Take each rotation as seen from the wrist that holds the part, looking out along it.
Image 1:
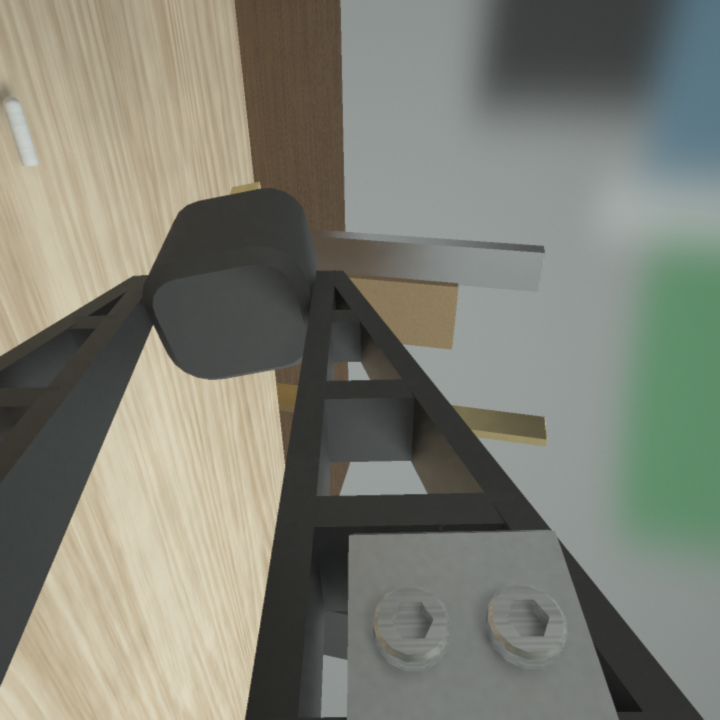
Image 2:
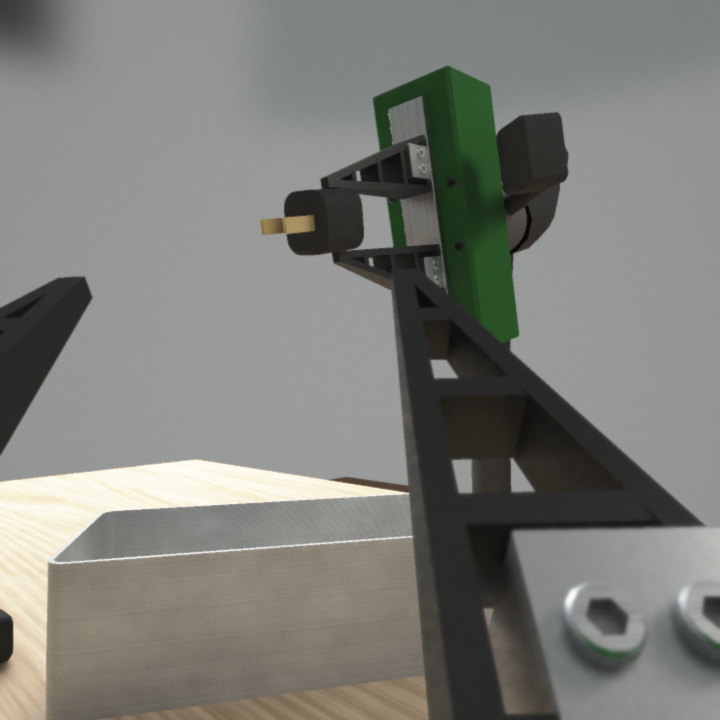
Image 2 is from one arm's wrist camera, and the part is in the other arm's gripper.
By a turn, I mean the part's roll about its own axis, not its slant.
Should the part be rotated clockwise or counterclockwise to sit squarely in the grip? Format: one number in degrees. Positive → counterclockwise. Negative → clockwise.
-8
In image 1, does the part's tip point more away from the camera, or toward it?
Away
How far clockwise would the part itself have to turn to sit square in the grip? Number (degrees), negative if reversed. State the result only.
+8
